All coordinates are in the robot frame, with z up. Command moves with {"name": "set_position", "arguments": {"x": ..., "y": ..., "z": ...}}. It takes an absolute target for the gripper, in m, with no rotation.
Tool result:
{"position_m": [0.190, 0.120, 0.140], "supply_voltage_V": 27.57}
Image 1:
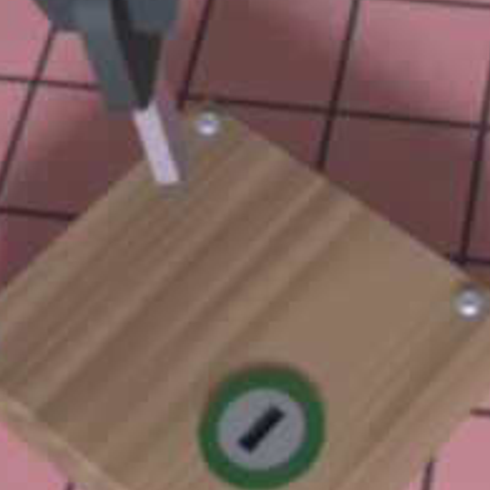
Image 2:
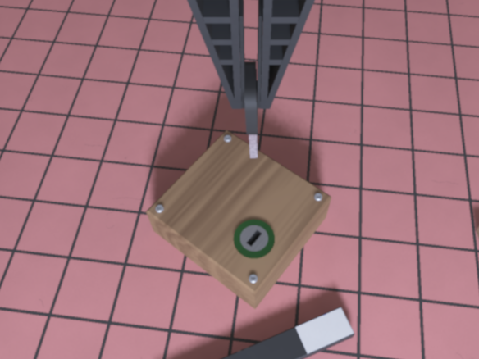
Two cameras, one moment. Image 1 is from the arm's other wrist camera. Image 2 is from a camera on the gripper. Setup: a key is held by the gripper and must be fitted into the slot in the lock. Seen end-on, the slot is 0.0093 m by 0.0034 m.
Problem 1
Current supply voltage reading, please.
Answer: 27.57 V
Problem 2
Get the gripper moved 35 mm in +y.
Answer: {"name": "set_position", "arguments": {"x": 0.190, "y": 0.155, "z": 0.140}}
